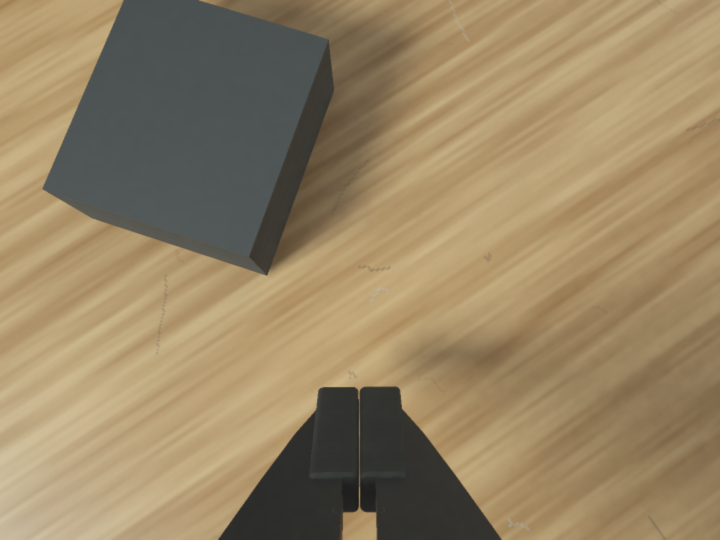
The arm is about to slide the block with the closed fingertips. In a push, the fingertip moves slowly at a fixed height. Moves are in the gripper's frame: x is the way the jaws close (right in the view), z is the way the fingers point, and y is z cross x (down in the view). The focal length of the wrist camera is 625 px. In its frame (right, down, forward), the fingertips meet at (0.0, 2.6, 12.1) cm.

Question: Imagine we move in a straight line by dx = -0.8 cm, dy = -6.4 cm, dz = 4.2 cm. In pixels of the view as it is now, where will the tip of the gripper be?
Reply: (317, 38)

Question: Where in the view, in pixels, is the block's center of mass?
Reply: (202, 134)

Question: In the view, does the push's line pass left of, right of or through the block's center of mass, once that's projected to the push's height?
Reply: Right of it

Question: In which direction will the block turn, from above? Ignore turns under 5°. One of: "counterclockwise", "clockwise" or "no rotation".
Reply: counterclockwise

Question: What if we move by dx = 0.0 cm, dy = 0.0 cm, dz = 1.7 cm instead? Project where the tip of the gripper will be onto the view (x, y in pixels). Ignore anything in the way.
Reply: (359, 357)

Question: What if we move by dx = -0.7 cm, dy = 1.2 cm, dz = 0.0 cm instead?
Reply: (325, 452)
